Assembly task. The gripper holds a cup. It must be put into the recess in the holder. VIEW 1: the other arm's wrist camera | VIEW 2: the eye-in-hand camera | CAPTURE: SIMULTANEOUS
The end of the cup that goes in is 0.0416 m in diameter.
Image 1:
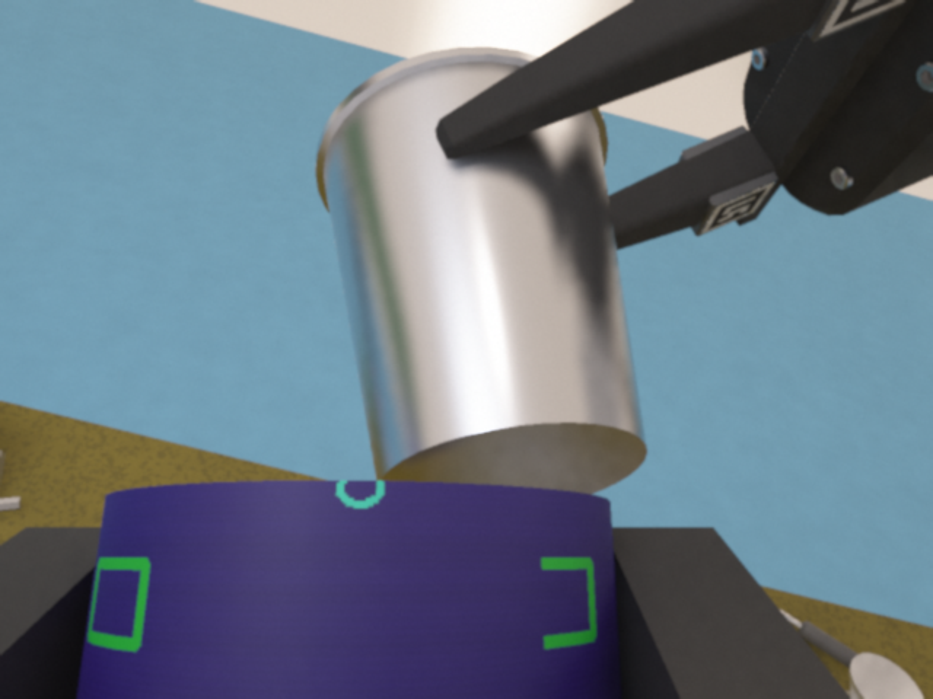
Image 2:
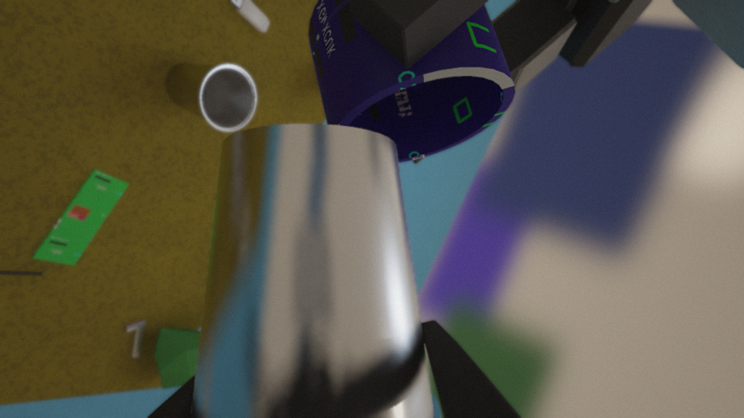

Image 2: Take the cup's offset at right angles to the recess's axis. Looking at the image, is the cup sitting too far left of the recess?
Yes
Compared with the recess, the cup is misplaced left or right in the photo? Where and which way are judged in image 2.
Left
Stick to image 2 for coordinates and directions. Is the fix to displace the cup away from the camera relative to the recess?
Yes
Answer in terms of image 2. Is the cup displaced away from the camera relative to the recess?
No
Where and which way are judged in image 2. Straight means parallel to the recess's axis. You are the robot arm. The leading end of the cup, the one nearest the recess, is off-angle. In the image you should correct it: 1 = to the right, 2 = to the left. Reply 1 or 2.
2
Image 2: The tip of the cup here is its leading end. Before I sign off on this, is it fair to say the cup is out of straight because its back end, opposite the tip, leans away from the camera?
Yes
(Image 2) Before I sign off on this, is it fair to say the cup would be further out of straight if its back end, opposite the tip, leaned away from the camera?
Yes
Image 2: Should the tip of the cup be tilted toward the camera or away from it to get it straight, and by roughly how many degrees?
Away from the camera, 8°
